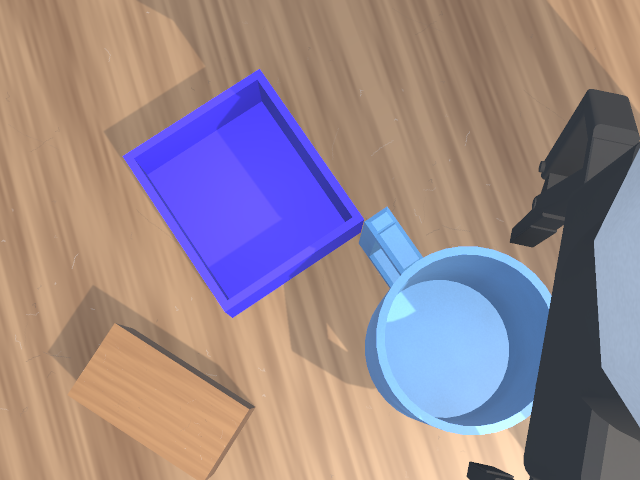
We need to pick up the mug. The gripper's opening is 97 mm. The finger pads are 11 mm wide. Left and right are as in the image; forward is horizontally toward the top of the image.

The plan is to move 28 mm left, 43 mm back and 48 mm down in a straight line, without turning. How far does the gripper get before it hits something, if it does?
About 18 mm
